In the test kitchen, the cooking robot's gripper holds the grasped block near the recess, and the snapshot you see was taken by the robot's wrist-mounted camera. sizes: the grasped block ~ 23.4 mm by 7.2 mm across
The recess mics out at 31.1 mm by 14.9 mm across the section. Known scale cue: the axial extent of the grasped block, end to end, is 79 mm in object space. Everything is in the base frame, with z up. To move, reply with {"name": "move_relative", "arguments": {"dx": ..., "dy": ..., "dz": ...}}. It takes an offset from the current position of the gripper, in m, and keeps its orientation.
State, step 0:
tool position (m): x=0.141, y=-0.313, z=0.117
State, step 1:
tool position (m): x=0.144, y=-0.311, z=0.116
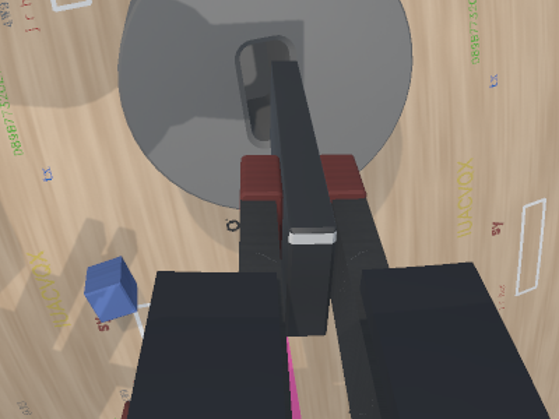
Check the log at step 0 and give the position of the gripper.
x=0.141, y=-0.313, z=0.117
